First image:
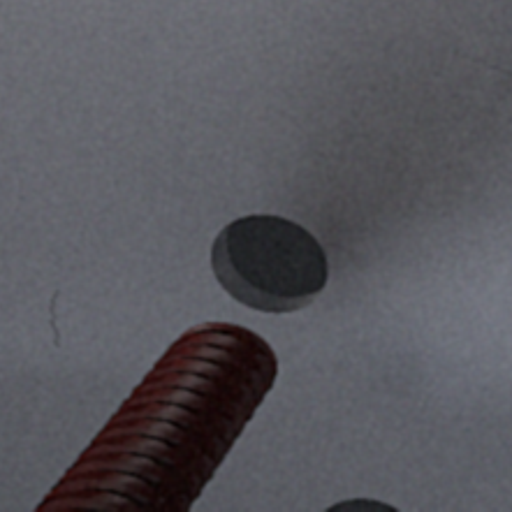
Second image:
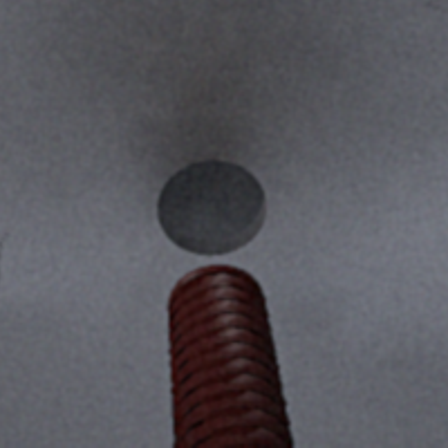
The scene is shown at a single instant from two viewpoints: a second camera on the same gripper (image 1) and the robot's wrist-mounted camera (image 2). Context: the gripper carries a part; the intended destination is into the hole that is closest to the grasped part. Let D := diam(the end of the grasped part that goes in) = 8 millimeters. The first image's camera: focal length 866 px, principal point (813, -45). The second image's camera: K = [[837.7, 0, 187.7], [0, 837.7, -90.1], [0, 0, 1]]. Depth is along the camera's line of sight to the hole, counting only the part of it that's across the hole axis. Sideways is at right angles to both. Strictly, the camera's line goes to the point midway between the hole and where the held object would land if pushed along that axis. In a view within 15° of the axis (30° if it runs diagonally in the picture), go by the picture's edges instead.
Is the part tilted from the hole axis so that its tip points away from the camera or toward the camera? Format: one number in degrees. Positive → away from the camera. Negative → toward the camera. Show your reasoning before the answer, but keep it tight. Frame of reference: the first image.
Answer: If it were straight, the part would be seen about 48° from end-on
It's seen about 50° from end-on
Its tail end leans 50 - 48 = 2° away from the camera, so its tip points toward the camera
So: -2
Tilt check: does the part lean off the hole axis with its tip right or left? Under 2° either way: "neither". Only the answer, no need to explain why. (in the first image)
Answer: left
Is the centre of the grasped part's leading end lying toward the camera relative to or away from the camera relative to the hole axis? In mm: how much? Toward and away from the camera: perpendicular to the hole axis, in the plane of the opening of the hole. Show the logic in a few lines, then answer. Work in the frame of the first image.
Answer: The first image: tip at (227, 359), hole at (269, 264)
The second image: tip at (215, 300), hole at (212, 208)
Let g be the gap along the axis, d the offset away from the first image's camera, and s the offset to the right in the first image
s ≈ 2.5 mm
In the first image it looks 6.6 mm out along the axis: 0.69 g + 0.72 d - 0.01 s = 6.6
In the second image it looks -0.4 mm across the axis (right is positive): -0.75 d + 0.66 s = -0.4
Solving: g = 6.7 mm, d = 2.7 mm
So: away, 2.7 mm
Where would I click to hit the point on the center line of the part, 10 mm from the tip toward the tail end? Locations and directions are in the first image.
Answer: (139, 477)
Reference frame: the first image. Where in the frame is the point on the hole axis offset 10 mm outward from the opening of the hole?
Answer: (189, 349)
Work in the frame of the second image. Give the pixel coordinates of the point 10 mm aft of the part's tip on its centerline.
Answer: (229, 414)
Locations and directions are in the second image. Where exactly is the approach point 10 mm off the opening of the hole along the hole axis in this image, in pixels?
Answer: (220, 291)
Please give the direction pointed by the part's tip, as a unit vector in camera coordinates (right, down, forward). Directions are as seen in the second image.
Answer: [-0.06, -0.34, 0.94]
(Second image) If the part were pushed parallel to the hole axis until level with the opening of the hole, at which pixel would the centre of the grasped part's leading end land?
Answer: (211, 245)
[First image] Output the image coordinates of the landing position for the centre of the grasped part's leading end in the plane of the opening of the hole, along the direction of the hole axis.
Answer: (276, 302)
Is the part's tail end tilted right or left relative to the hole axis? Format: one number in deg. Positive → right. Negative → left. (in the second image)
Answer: 1
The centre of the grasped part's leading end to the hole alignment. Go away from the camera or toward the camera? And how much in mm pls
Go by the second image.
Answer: toward, 3.7 mm
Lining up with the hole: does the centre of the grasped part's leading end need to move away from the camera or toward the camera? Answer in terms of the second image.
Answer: toward
